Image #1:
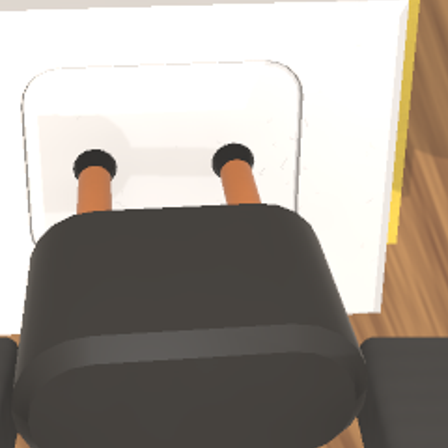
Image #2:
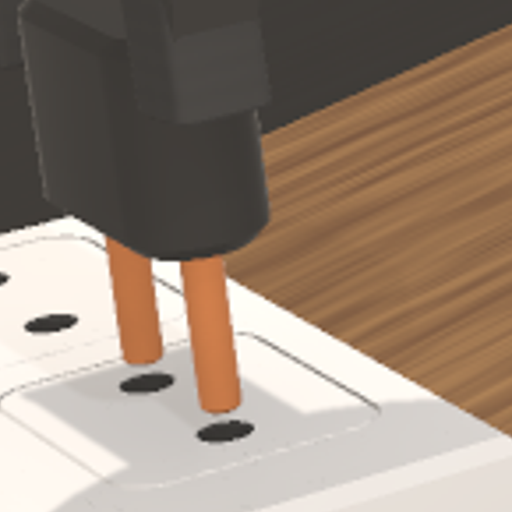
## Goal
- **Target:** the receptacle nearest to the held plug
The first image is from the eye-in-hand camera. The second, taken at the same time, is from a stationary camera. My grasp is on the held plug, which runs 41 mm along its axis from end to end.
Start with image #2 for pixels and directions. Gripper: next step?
It's lined up and straight, so push it straight in.
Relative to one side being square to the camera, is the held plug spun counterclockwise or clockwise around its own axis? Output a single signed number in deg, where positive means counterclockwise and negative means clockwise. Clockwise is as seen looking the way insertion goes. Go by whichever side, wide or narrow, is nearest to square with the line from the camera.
+22
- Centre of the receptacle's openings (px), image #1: (164, 165)
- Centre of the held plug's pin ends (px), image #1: (165, 175)
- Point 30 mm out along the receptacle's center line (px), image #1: (182, 309)
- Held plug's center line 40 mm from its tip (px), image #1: (193, 400)
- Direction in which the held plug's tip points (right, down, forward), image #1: [-0.09, -0.35, 0.93]
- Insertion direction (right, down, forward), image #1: [-0.09, -0.35, 0.93]
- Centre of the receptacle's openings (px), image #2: (185, 407)
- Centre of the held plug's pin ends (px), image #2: (182, 383)
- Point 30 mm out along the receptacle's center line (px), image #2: (147, 135)
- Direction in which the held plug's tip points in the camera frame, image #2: [0.07, 0.94, 0.33]
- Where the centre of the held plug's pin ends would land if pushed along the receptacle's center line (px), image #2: (185, 407)
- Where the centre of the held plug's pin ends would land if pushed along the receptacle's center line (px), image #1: (164, 165)
